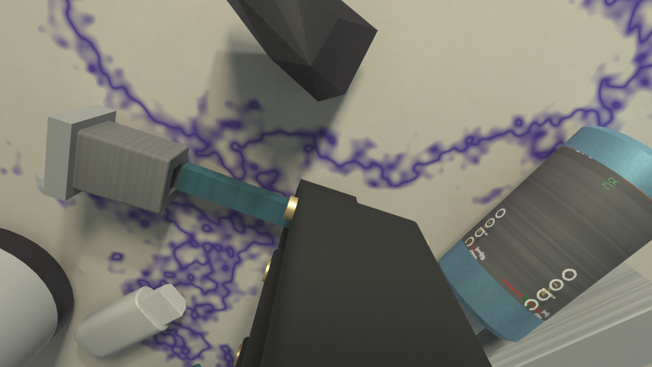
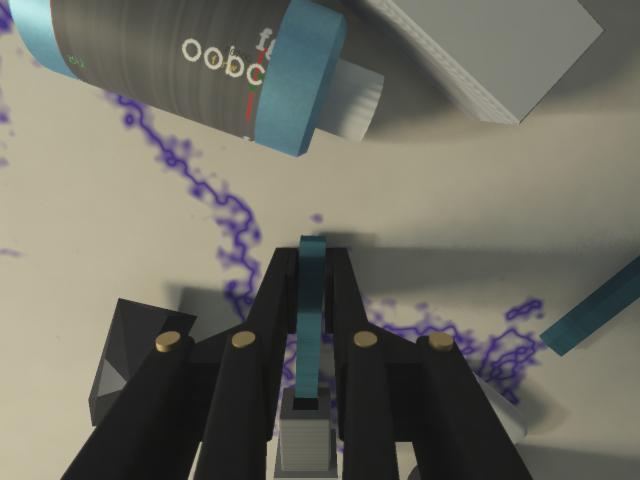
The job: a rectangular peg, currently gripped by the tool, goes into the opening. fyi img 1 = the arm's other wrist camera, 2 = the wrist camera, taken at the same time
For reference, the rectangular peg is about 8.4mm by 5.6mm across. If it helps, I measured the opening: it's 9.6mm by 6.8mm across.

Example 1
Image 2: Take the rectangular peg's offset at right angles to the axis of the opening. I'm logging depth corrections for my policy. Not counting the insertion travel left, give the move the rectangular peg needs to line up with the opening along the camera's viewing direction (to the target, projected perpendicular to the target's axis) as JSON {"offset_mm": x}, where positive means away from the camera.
{"offset_mm": -4}
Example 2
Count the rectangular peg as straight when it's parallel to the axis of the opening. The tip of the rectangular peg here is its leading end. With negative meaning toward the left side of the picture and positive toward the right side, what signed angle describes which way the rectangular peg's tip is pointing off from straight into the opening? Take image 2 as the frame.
-2.7°
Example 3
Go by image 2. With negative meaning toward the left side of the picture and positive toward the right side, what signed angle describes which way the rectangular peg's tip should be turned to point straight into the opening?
+2.7°
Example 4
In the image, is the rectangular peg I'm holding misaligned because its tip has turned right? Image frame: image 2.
No
